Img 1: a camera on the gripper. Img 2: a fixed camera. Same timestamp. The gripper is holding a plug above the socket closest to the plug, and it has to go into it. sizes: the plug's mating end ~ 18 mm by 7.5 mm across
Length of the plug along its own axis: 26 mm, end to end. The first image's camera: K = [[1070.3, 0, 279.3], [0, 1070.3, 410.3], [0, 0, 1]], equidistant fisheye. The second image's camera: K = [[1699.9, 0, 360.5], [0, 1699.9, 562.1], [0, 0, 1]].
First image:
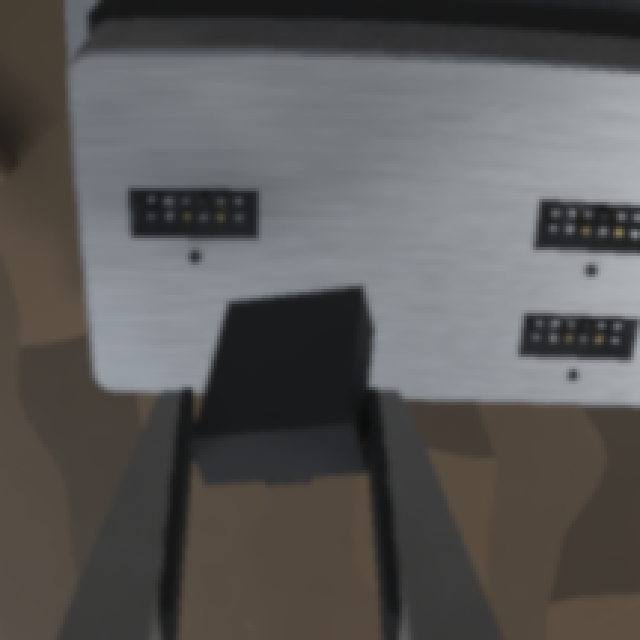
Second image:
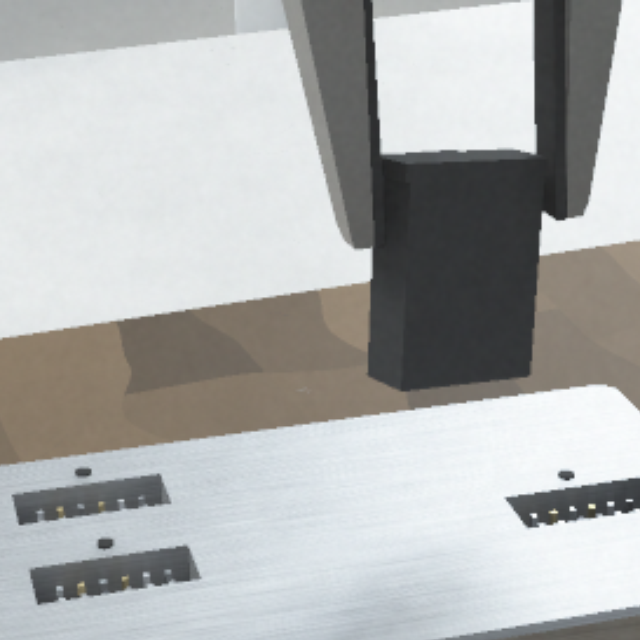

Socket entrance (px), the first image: (193, 213)
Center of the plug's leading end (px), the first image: (301, 313)
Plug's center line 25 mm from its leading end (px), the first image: (276, 453)
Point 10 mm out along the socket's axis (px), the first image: (185, 244)
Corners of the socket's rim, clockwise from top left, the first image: (127, 187), (259, 188), (259, 240), (130, 238)
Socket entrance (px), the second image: (587, 501)
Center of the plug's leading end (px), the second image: (449, 377)
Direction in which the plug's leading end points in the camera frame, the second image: [-0.04, 0.94, 0.35]
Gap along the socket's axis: 15.5 mm
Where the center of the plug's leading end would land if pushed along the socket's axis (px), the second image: (447, 493)
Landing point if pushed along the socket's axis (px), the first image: (303, 260)
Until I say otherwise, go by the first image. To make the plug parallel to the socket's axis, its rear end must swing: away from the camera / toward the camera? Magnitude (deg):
Toward, 10°
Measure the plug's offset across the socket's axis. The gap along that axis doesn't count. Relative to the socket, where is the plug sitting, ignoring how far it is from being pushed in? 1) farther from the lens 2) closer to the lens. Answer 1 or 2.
1
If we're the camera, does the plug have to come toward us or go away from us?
toward us
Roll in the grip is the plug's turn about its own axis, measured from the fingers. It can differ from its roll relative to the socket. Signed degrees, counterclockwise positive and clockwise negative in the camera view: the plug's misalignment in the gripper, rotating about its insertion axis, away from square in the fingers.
14°
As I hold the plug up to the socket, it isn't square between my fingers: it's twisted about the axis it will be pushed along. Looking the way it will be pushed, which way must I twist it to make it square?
Clockwise
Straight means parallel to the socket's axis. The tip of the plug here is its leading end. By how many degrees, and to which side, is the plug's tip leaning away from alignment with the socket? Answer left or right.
4 degrees, right
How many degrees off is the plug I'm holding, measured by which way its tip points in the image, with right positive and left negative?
4°
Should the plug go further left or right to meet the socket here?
left
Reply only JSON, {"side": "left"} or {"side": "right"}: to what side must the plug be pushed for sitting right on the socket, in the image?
{"side": "left"}
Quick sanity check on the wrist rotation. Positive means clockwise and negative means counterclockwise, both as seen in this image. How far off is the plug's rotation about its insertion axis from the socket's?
-14°
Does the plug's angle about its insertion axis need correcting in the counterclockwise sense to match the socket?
No.
